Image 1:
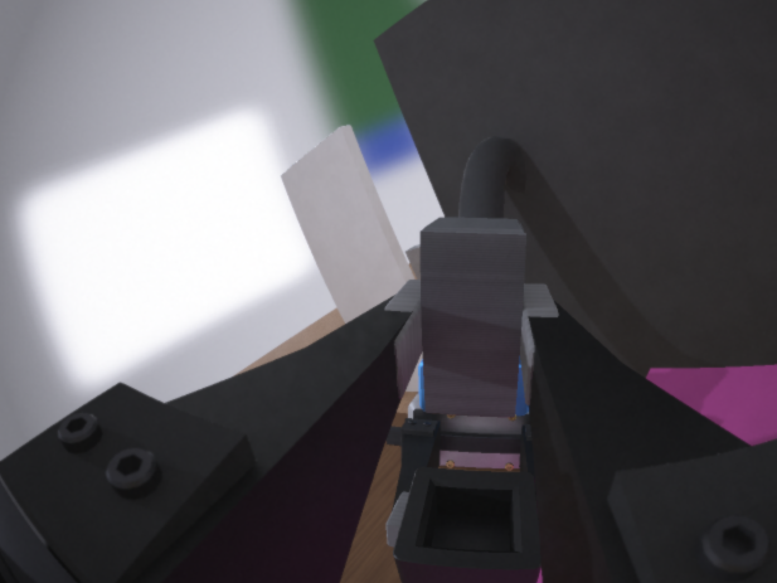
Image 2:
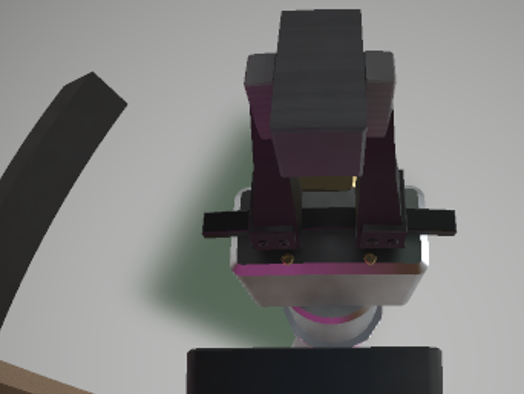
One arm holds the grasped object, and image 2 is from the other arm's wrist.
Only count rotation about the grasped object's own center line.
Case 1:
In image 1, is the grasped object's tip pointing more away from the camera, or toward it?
Away
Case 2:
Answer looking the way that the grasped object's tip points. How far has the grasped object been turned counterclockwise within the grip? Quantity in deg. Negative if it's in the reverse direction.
0
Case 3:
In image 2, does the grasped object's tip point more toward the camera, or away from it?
Toward
